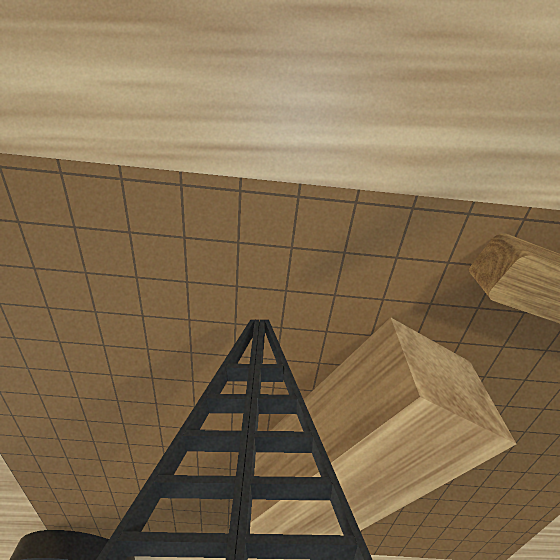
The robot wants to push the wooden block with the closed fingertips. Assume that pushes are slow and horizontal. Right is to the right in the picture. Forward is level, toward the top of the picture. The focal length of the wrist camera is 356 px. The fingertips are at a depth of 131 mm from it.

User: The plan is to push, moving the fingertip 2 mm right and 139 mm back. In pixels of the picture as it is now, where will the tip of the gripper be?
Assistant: [271, 505]

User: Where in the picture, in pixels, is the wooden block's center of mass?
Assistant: [344, 453]

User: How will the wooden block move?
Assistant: It slides, and turns counterclockwise by about 20° (seen from above).

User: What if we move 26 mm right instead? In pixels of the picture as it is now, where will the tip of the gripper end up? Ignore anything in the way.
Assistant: [331, 326]

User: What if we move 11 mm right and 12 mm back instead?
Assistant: [289, 350]

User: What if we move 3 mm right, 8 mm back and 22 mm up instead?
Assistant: [265, 388]
